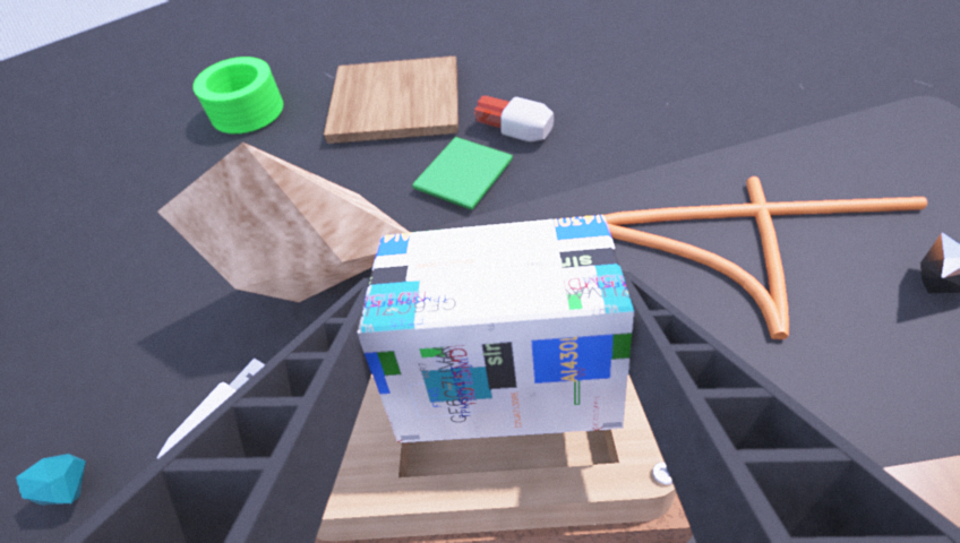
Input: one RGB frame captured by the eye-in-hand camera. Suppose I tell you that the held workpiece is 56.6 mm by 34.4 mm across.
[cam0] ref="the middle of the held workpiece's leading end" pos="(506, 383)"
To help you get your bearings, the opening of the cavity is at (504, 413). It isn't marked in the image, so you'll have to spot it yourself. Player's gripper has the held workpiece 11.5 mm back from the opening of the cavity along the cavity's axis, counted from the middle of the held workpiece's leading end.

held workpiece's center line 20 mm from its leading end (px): (499, 332)
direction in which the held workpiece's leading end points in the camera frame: [0.12, 0.76, 0.63]
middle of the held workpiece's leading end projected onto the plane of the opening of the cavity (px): (508, 408)
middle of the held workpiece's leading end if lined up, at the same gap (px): (502, 388)

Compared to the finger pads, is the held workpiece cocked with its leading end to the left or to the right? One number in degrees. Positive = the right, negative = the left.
4

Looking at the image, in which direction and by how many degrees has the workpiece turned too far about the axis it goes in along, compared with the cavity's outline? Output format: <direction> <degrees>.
clockwise 2

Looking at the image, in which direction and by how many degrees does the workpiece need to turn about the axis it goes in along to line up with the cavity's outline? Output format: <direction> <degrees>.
counterclockwise 2

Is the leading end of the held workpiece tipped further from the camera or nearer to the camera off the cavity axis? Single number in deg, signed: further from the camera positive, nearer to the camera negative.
0

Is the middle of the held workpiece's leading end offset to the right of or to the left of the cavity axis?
right

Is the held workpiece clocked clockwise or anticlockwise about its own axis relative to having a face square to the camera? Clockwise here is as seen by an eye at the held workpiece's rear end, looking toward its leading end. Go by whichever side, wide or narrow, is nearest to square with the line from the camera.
clockwise

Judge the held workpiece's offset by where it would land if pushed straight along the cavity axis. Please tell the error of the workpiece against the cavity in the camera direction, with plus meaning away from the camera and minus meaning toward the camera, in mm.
+1 mm

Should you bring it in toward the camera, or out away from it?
In toward the camera
